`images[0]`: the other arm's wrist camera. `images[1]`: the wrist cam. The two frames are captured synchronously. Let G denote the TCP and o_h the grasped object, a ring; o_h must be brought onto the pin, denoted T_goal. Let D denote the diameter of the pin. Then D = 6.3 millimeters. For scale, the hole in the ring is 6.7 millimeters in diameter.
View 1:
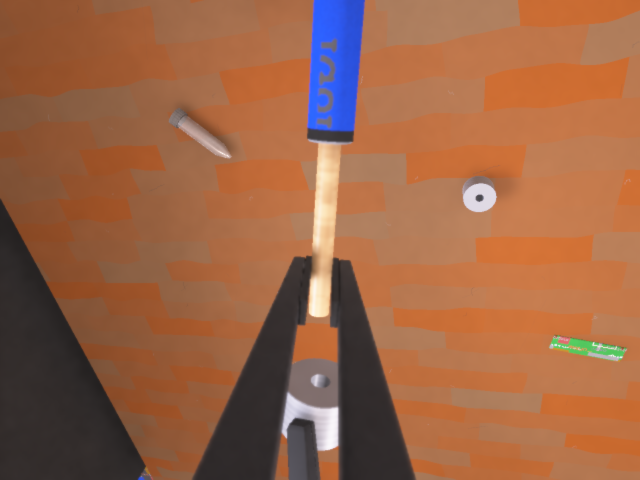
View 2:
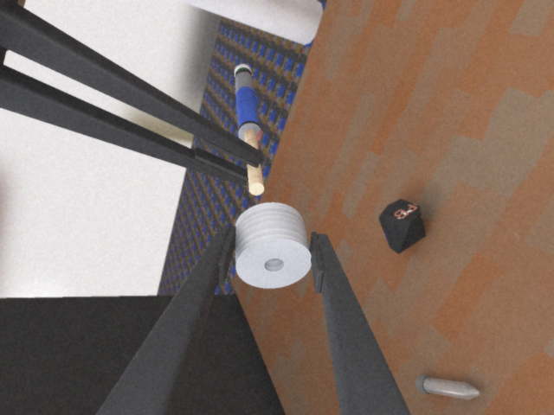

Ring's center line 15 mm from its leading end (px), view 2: x=273, y=259
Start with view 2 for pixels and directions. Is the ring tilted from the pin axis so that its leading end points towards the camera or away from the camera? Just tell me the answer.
Towards
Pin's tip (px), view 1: x=318, y=312
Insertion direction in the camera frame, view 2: [-0.11, -0.60, 0.79]
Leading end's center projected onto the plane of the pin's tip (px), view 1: x=325, y=309
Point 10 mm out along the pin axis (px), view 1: x=316, y=340
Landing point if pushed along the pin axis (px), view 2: x=263, y=187
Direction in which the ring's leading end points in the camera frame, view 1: [0.13, -0.93, -0.35]
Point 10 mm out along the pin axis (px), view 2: x=258, y=203
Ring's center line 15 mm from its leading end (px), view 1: x=315, y=415
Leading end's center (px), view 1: x=320, y=381
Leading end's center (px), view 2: x=269, y=228
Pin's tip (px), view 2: x=256, y=189
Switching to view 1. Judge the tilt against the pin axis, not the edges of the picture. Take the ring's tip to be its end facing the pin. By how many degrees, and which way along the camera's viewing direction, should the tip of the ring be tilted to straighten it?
2° away from the camera
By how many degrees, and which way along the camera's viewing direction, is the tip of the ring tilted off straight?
2° toward the camera
